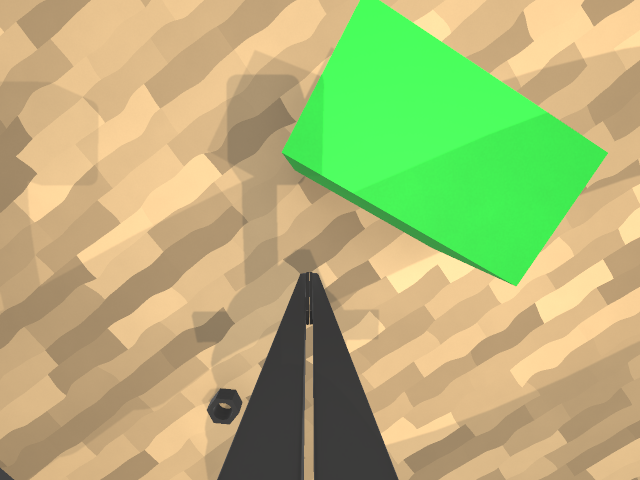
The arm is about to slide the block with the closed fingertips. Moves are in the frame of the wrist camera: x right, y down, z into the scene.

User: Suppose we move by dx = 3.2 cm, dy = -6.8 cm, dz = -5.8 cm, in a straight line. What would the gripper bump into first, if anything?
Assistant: The block

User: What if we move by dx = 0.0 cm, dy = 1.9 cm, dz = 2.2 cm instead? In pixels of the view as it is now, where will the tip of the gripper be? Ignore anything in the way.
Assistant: [310, 306]

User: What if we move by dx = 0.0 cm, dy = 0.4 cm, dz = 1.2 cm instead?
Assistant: [310, 283]

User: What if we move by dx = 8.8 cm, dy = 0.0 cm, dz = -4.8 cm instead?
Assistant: [562, 298]

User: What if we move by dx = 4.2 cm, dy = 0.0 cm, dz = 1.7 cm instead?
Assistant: [383, 274]
